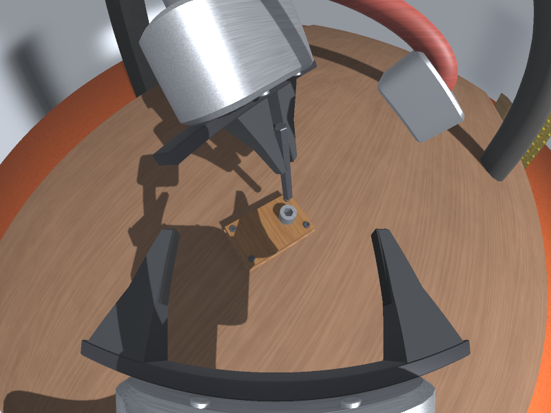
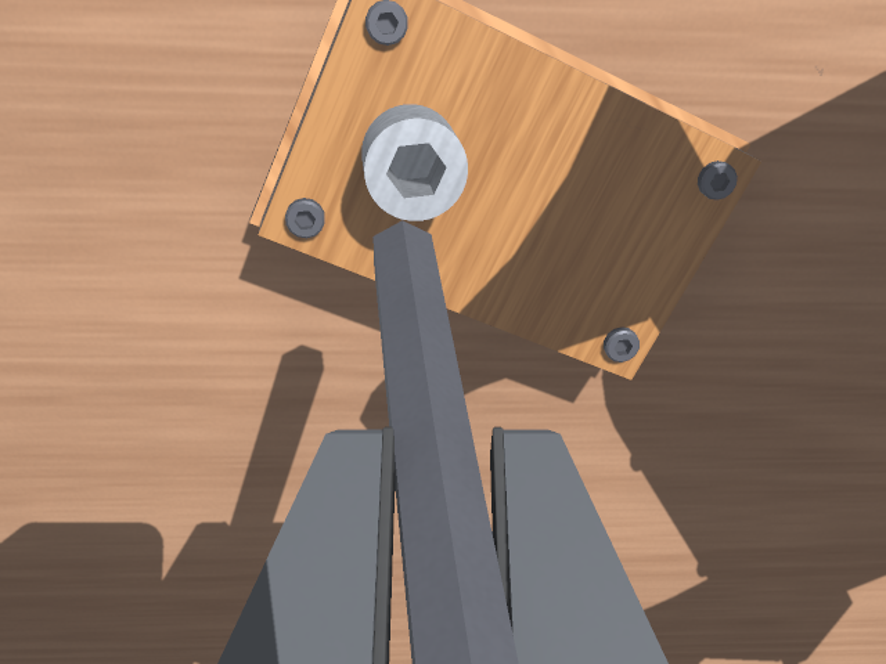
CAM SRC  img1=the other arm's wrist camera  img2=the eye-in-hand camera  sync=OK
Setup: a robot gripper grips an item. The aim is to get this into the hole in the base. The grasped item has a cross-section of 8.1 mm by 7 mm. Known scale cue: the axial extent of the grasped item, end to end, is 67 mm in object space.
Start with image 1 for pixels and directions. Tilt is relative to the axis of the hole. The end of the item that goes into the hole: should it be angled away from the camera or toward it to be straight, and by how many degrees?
Away from the camera, 3.4°
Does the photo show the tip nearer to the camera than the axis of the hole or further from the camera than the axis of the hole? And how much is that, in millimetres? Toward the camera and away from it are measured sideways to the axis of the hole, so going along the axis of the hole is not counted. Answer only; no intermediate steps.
4.6 mm further
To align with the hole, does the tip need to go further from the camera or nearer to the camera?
Nearer
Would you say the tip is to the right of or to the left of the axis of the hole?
Left
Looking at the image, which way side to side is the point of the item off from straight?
Right
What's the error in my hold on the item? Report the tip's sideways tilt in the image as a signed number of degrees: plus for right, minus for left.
11.6°
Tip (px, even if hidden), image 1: [288, 196]
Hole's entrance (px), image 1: [288, 212]
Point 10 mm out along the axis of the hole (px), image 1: [290, 206]
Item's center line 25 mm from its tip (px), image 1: [285, 175]
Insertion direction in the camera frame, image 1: [-0.08, 0.45, 0.89]
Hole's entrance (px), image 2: [416, 170]
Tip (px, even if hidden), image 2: [402, 247]
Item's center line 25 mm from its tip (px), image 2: [421, 377]
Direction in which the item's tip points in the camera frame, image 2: [-0.11, -0.59, 0.80]
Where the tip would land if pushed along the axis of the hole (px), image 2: [392, 206]
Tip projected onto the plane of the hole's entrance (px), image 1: [285, 206]
